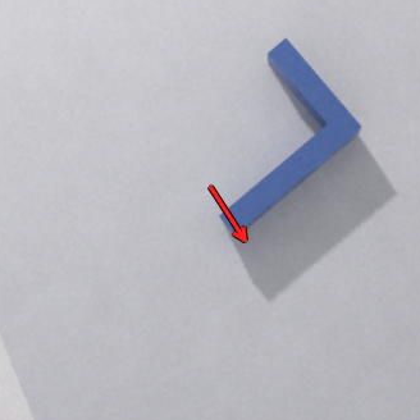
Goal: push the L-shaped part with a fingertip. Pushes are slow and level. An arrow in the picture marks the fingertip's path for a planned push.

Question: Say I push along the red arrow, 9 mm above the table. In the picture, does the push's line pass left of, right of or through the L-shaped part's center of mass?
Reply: Left of it

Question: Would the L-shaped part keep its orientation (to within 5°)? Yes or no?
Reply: No
